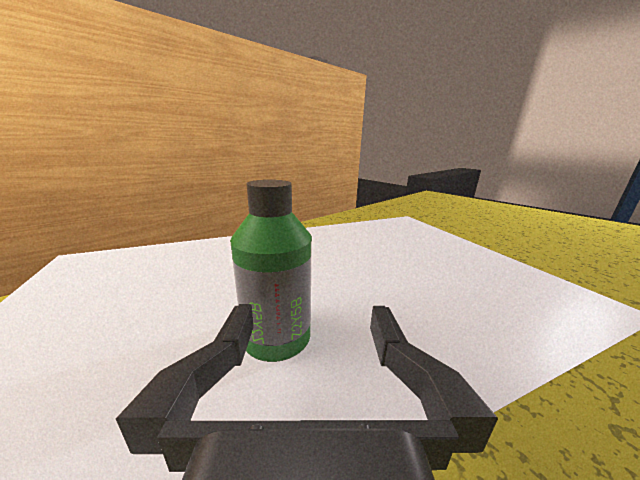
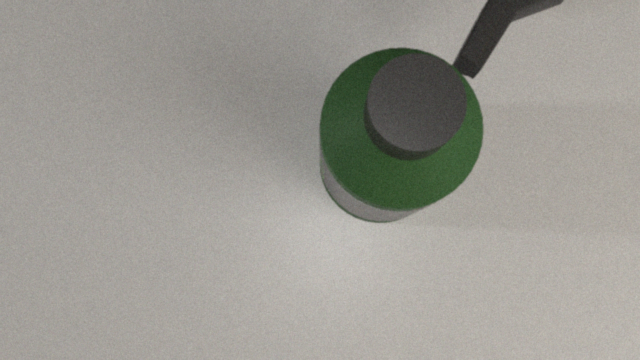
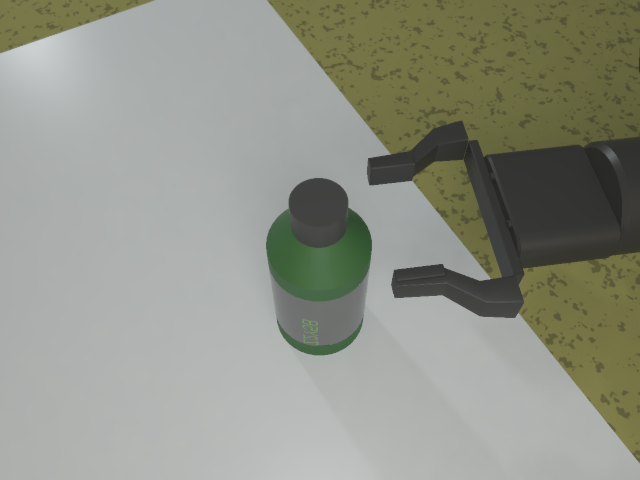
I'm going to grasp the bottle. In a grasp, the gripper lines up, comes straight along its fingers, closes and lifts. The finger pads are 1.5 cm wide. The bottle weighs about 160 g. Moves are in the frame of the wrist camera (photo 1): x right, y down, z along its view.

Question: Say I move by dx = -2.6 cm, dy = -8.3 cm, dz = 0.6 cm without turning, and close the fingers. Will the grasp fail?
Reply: No.

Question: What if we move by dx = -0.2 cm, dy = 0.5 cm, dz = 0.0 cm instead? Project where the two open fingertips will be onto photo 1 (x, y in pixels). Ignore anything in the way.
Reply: (249, 324) and (367, 325)

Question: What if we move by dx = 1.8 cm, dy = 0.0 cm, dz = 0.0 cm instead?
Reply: (283, 315) and (400, 317)

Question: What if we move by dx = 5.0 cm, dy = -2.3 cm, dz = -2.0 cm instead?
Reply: (340, 281) and (475, 283)

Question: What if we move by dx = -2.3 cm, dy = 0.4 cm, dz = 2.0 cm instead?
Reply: (226, 313) and (330, 314)
